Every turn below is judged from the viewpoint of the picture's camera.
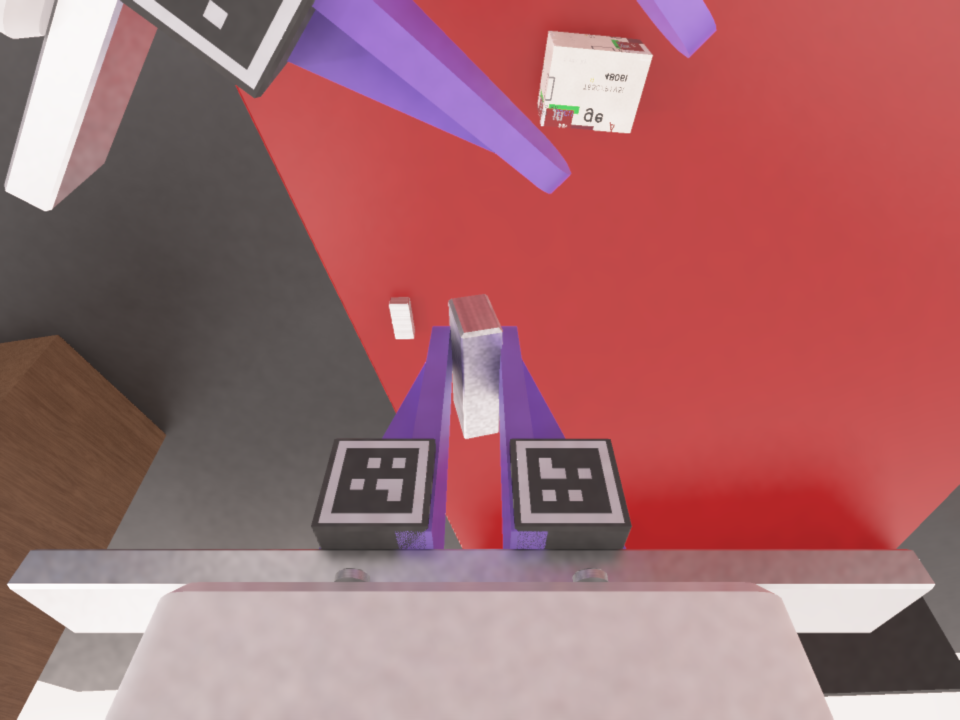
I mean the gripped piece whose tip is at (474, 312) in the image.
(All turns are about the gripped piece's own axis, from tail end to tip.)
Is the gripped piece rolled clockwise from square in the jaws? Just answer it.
No
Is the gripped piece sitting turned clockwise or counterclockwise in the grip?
Counterclockwise
